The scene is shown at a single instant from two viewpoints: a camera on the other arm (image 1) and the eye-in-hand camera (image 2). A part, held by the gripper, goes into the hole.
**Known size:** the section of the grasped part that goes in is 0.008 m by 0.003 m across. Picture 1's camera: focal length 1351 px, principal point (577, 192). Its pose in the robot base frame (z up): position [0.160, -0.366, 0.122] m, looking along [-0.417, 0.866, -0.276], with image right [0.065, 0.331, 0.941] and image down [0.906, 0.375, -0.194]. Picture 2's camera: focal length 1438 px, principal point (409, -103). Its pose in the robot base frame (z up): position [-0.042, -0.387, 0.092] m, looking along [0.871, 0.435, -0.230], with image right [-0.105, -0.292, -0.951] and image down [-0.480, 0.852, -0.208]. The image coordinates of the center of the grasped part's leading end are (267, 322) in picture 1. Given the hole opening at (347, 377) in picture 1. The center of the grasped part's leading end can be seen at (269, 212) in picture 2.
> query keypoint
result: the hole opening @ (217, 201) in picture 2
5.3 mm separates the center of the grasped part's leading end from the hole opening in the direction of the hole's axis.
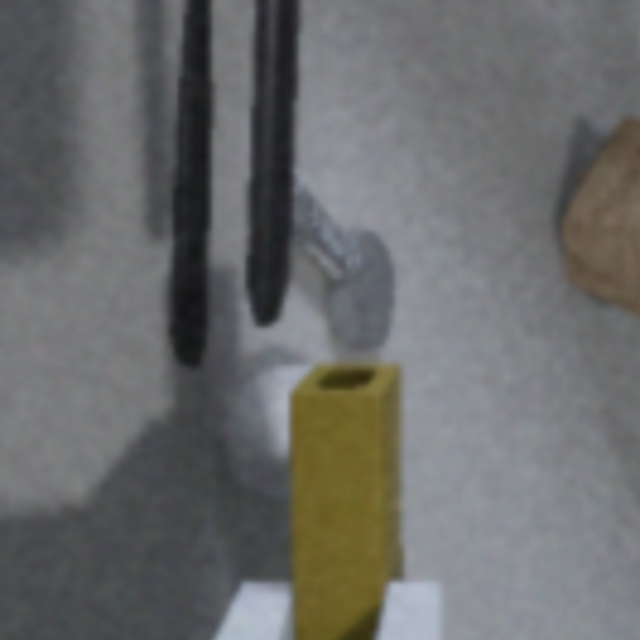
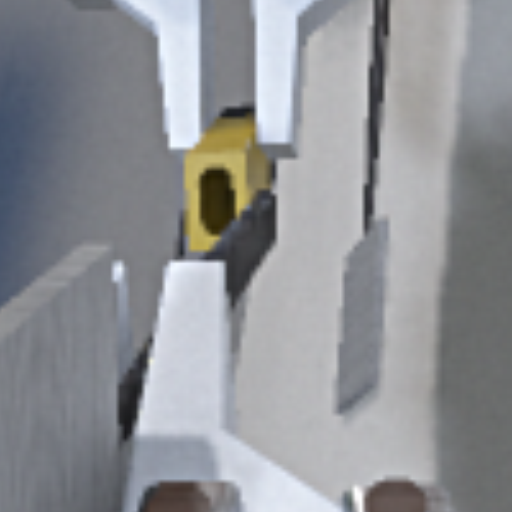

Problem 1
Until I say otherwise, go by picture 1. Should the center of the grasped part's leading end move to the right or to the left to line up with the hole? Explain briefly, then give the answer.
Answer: Leading end at (267, 322), hole at (347, 377)
Gap along the axis ≈ 5.3 mm
Pushed straight in, it lands at (268, 375)
Its miss has a component of 79.0 px to the left
Scale that way ≈ 10.46 px/mm
Offset = 79.0 / 10.46 = 7.6 mm
Answer: right
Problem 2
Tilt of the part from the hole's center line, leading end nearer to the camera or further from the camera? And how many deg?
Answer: further, 2°
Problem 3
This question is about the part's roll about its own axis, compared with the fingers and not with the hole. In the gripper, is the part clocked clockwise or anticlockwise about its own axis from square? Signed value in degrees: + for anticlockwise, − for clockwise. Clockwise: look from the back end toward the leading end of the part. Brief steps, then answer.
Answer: Across its leading end, its midline runs from (258, 321) to (276, 322)
Square in the fingers, that would run from (258, 321) to (276, 322)
So it's rolled about 0°
Answer: 0
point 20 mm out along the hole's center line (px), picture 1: (344, 172)
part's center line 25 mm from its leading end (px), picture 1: (276, 65)
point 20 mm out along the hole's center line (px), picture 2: (198, 232)
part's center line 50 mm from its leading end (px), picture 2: (202, 304)
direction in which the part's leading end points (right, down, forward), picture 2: [0.04, 0.03, 1.00]
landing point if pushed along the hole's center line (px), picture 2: (272, 205)
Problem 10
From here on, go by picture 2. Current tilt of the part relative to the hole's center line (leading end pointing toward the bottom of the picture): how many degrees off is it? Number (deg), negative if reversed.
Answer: 1
